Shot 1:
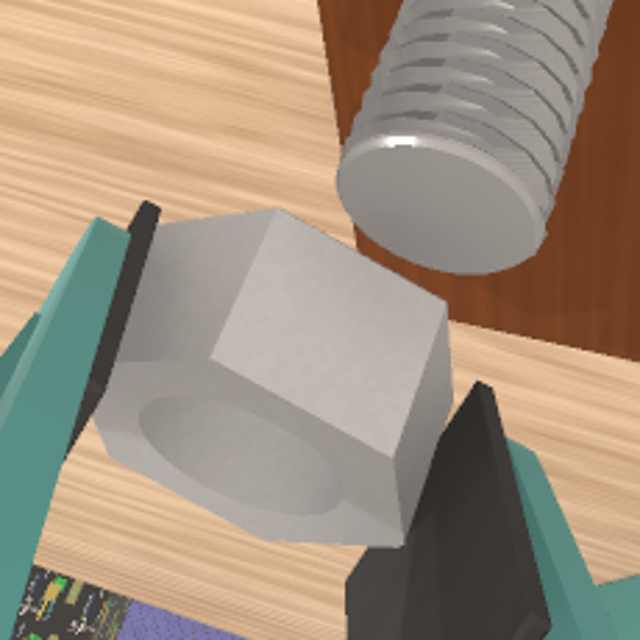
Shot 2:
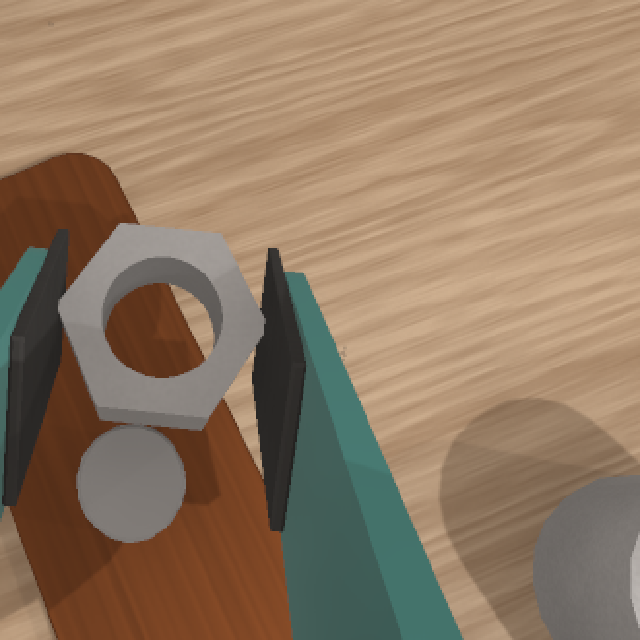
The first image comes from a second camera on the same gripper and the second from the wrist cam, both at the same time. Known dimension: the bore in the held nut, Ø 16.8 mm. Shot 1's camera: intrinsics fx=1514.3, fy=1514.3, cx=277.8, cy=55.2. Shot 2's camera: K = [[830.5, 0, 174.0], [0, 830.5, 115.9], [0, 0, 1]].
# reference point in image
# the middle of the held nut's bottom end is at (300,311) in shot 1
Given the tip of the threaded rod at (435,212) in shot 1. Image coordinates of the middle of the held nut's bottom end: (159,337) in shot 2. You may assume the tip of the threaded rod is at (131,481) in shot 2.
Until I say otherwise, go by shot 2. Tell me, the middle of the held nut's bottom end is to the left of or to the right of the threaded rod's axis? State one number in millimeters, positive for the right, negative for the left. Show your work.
Leading end at (159,337), threaded rod at (131,481)
Gap along the axis ≈ 0.6 mm
Pushed straight on, it lands at (159,337)
Its miss has a component of 25.6 px to the right
Scale that way ≈ 6.74 px/mm
Offset = 25.6 / 6.74 = 3.8 mm
Answer: 3.8
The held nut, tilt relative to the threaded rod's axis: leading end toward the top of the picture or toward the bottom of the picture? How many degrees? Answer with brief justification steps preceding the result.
Leading end at (159,337)
10 mm back along its center line: (161,321)
If it were straight, that would be at (160,323)
The difference has a component of 2.0 px toward the top of the picture
At about 7.09 px/mm, that's 2.0 / 7.09 = 0.3 mm
Its back end leans asin(0.3 / 10) = 2° that way, so its leading end points toward the bottom of the picture
Answer: 2 degrees down
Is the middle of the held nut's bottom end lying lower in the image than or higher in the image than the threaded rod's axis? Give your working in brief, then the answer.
Leading end at (159,337), threaded rod at (131,481)
Gap along the axis ≈ 0.6 mm
Pushed straight on, it lands at (159,337)
Its miss has a component of 143.3 px toward the top of the picture
Scale that way ≈ 7.09 px/mm
Offset = 143.3 / 7.09 = 20.2 mm
Answer: Higher
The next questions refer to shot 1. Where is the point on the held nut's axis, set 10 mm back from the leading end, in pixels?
(256,417)
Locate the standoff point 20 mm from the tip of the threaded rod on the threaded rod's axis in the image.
(350,456)
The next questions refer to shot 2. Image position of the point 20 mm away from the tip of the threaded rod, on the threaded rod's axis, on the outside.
(129,475)
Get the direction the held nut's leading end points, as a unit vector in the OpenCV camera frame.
[-0.05, 0.46, 0.89]
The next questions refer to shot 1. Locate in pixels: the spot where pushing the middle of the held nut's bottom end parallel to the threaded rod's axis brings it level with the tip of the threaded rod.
(302,305)
